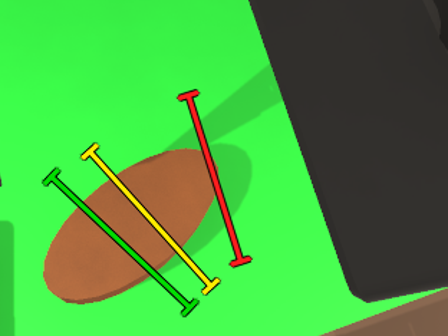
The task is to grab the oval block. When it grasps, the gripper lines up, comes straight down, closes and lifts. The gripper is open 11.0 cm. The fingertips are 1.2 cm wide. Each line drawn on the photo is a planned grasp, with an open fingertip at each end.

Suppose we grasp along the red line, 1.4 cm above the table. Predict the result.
It slips out as the fingers close.
